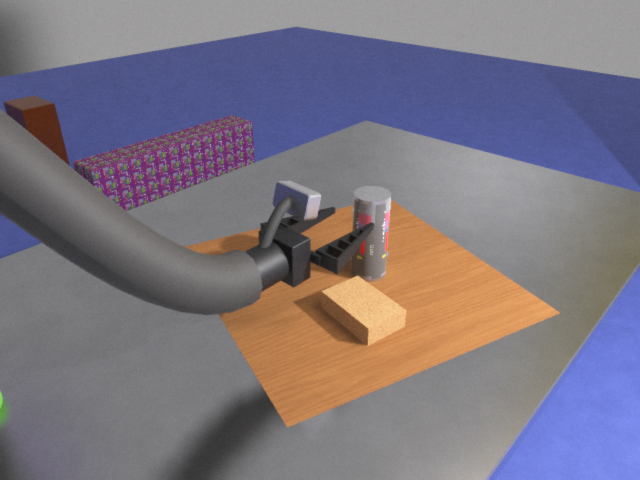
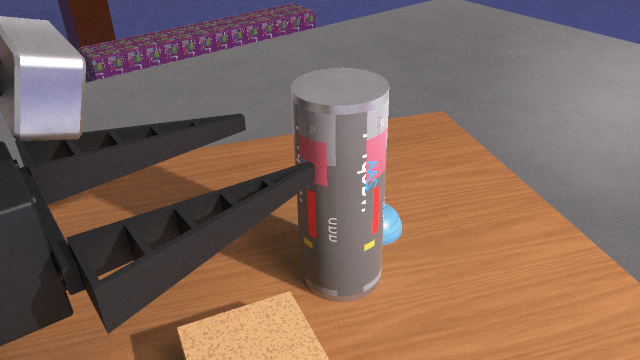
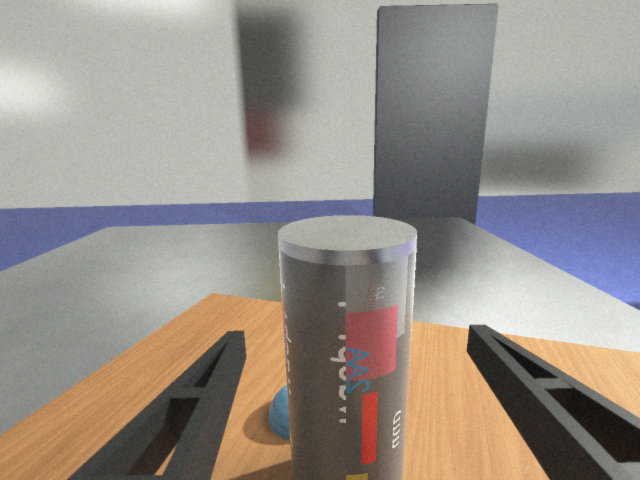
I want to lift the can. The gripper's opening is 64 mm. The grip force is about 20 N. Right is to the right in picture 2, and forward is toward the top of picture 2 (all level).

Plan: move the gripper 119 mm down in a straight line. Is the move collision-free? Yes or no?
No
